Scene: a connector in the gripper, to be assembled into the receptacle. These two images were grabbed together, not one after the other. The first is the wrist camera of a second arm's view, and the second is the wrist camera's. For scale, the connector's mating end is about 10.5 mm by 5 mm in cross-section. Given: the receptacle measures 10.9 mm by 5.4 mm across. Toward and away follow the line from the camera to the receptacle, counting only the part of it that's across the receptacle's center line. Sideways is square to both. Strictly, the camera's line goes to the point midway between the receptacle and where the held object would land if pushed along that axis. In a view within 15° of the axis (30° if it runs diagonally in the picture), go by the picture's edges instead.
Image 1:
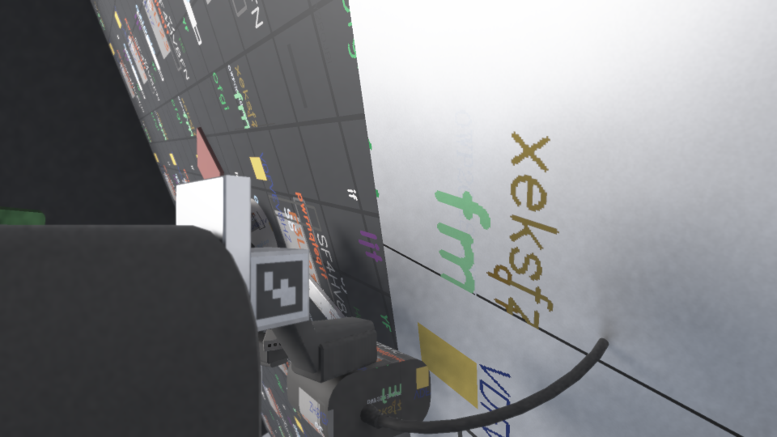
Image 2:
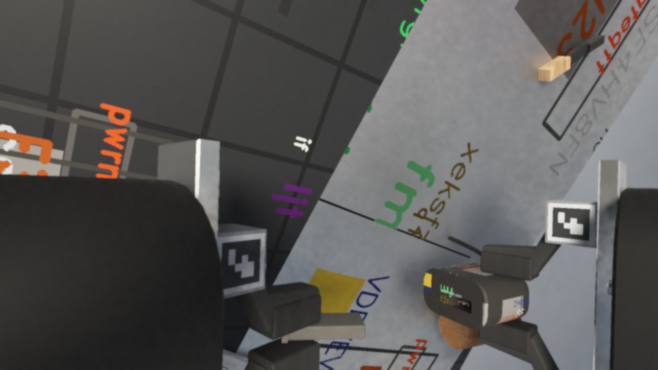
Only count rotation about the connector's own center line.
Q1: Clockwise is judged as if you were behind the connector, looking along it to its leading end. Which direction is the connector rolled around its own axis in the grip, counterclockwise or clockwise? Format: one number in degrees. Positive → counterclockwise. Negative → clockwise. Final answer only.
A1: -5
